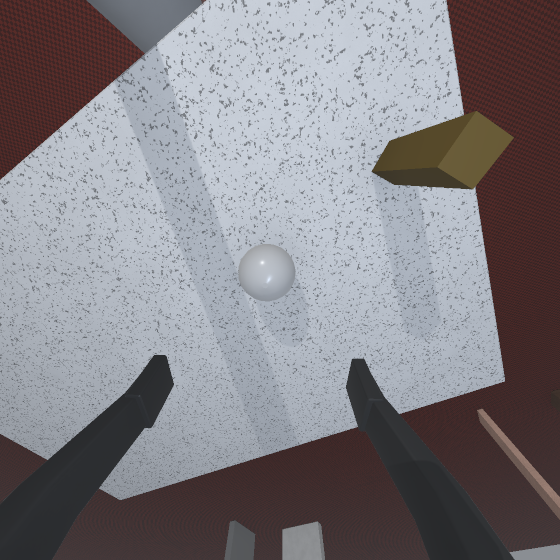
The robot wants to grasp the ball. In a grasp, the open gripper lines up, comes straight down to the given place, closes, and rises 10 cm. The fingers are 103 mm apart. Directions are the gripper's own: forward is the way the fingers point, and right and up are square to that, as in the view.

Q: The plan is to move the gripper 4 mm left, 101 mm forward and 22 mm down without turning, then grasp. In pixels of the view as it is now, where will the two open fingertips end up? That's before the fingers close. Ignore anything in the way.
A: (215, 308) and (313, 310)

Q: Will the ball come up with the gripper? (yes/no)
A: no

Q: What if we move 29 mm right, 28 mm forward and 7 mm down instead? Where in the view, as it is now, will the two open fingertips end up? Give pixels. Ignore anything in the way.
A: (231, 345) and (375, 348)

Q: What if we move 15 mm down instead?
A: (175, 387) and (344, 390)

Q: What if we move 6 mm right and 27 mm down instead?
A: (188, 401) and (351, 404)

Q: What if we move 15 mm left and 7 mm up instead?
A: (142, 360) and (324, 363)

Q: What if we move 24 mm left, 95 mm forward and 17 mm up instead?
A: (188, 275) and (297, 277)

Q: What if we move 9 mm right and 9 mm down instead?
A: (189, 381) and (361, 384)

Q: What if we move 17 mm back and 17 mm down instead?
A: (162, 418) and (352, 422)

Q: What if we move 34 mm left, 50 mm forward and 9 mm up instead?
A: (153, 308) and (287, 311)
